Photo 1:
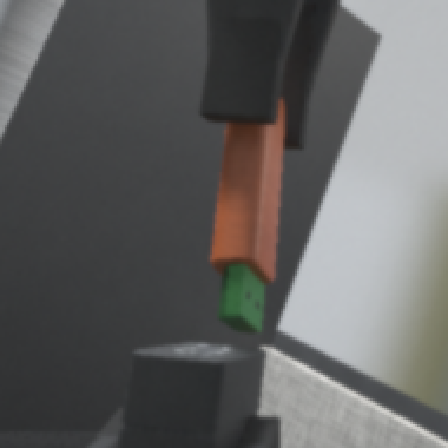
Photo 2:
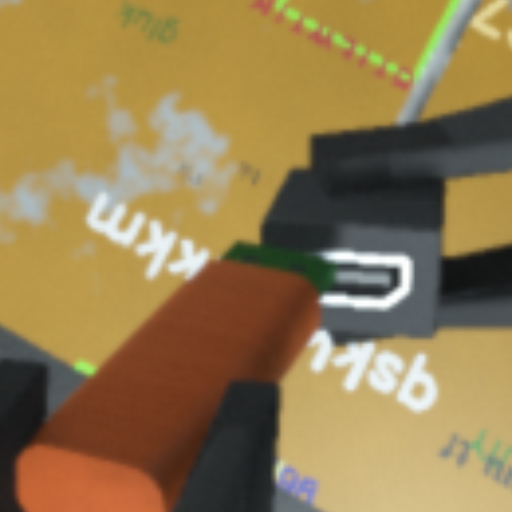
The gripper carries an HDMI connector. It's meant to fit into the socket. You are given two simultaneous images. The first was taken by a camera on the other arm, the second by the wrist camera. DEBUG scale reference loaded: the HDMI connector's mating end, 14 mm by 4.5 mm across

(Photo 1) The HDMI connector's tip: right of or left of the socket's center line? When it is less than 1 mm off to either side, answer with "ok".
right
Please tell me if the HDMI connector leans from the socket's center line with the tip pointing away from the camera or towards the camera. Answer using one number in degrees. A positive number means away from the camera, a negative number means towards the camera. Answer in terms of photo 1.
-15
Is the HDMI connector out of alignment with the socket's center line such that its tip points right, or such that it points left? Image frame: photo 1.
right
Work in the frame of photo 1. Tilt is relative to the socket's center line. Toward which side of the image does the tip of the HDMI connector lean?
Right
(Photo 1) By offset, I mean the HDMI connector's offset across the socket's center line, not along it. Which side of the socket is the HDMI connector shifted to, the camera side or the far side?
The far side, 6.5 mm.
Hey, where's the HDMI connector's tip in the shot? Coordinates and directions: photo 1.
(238, 325)
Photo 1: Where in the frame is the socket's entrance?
(205, 349)
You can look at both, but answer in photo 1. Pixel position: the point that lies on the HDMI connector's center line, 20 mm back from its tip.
(248, 216)
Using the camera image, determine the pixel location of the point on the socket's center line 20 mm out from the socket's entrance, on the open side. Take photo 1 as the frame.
(222, 227)
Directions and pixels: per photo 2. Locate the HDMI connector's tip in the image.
(287, 265)
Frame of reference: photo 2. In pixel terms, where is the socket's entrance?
(348, 279)
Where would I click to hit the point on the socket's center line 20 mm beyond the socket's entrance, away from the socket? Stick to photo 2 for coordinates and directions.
(329, 345)
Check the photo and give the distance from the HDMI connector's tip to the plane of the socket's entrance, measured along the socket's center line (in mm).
3.9
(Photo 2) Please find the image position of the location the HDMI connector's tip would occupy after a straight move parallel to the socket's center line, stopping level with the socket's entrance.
(291, 254)
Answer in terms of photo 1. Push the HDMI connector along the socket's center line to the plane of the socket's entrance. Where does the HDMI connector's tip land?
(235, 348)
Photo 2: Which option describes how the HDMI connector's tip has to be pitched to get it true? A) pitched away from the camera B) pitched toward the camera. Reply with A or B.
A
